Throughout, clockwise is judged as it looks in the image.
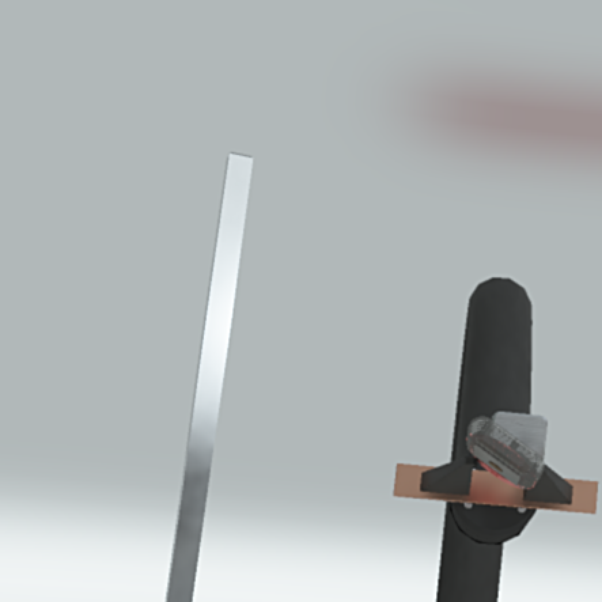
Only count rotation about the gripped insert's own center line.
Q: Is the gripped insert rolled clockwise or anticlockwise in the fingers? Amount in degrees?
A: Clockwise, 31 degrees
